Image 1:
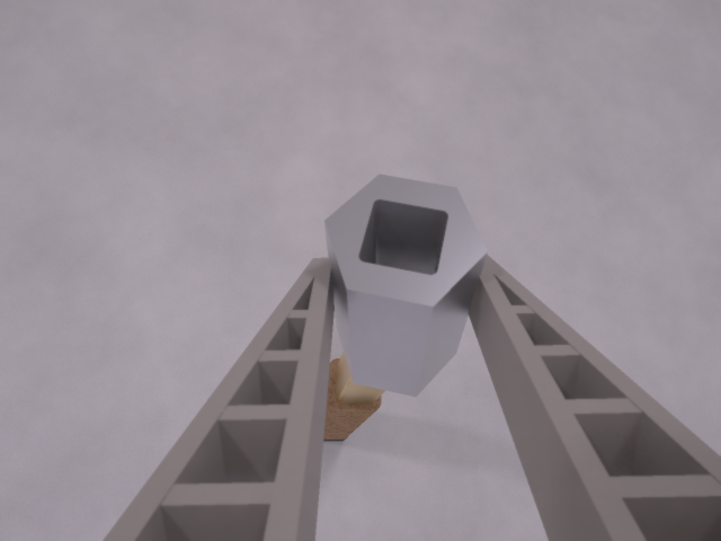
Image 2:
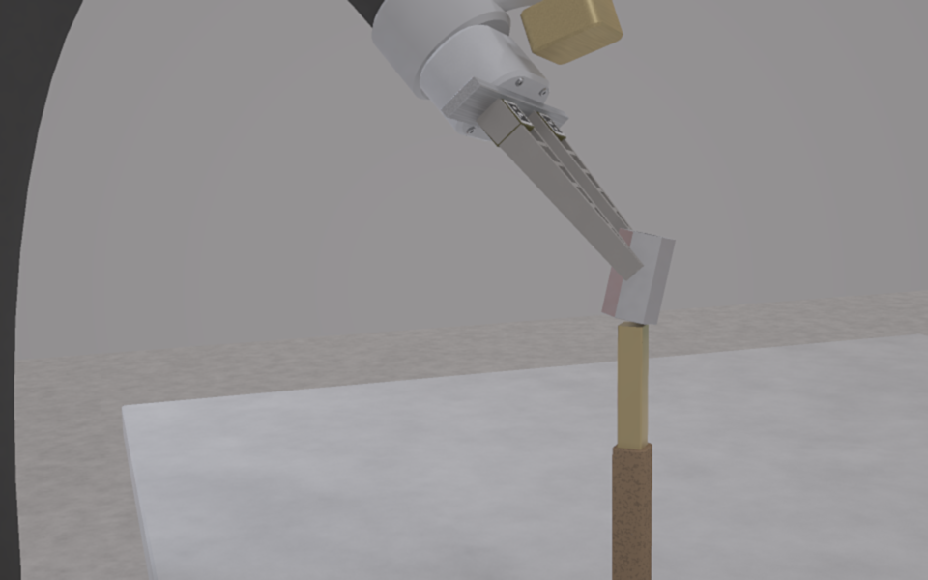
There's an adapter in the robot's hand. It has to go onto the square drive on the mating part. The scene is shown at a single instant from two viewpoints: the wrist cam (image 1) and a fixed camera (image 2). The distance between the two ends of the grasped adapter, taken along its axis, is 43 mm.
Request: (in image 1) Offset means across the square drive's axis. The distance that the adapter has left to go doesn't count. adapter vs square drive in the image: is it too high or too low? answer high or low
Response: low

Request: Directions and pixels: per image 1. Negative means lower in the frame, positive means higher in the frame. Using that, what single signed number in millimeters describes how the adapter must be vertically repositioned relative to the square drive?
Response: +2 mm

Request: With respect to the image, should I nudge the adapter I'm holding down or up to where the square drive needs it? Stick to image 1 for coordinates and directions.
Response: up

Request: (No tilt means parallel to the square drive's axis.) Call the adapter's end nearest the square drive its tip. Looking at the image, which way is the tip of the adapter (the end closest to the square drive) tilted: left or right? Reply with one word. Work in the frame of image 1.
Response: right

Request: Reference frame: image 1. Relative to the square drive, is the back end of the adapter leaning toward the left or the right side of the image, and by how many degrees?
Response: Toward the left side, 8.2 degrees

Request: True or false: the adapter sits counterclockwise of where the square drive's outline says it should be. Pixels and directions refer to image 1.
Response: False.

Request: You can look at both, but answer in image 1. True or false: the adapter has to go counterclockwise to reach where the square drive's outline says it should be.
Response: True.

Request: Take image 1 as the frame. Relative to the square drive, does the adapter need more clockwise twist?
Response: No.

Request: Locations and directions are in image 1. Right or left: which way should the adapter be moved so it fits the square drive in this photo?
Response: left

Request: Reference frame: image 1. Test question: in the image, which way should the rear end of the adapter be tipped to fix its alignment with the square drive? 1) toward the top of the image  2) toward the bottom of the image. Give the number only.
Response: 2

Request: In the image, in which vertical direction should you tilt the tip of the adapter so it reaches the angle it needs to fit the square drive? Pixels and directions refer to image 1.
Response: Up
